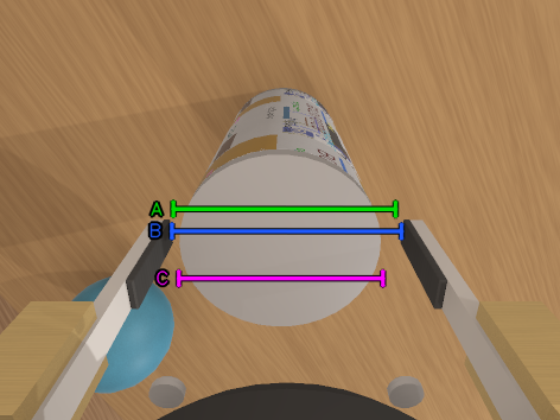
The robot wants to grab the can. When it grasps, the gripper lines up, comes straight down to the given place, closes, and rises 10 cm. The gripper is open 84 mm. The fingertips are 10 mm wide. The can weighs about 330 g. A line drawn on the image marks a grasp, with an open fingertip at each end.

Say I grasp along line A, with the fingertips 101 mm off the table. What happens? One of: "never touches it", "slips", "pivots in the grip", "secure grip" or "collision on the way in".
secure grip
